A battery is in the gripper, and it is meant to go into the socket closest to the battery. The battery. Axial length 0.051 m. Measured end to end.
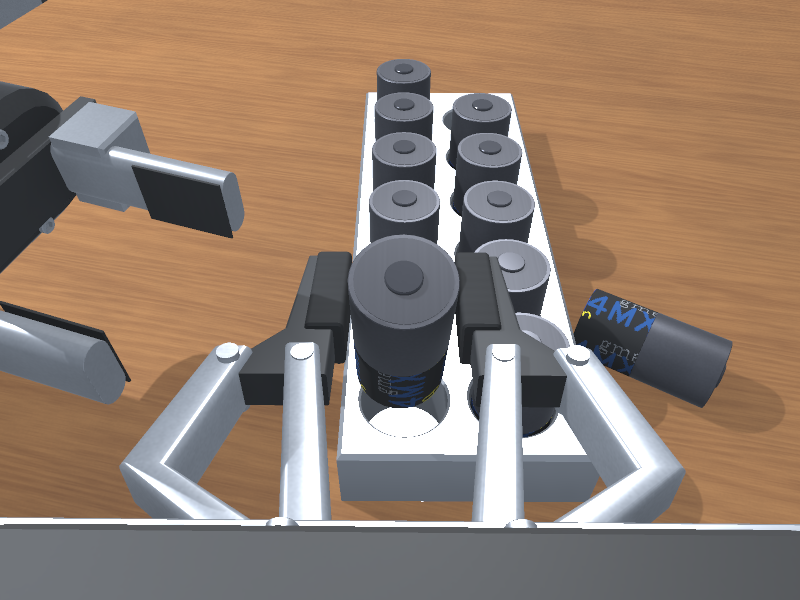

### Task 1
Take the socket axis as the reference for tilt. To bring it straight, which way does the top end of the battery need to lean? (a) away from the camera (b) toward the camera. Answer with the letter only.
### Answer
a
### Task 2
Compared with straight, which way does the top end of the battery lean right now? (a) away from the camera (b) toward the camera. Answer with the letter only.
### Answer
b
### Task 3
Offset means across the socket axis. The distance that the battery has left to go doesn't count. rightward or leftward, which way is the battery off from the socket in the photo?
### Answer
leftward
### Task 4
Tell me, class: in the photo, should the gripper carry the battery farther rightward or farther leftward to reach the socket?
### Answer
It should carry it farther rightward.
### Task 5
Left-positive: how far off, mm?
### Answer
1.5 mm
